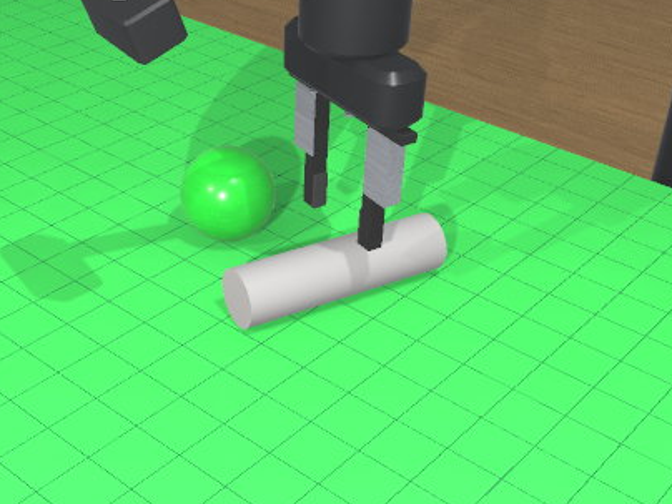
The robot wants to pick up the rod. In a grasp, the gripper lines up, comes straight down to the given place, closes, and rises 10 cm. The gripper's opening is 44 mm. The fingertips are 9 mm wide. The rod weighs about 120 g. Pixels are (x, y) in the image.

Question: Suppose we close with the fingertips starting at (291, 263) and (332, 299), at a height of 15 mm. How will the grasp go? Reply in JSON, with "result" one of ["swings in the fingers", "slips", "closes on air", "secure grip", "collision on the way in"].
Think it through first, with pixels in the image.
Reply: Way in: clear.
The fingers overlap it by 21 mm from their tips.
Width at the pads: 35 mm
Once gripped, the pads press on it head-on.
Weight: about 120 g
Center of mass: (337, 268), 18 mm horizontally from the middle of where it's gripped
The pads can hold that.
Answer: {"result": "secure grip"}
